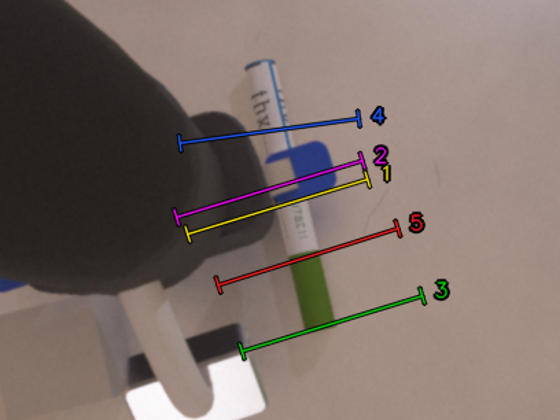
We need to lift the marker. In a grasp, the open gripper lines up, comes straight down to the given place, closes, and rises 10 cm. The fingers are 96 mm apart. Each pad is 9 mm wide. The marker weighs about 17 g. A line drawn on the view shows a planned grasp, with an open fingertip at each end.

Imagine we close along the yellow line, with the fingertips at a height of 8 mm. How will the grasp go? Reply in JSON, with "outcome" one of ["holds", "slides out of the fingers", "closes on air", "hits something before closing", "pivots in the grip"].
{"outcome": "holds"}
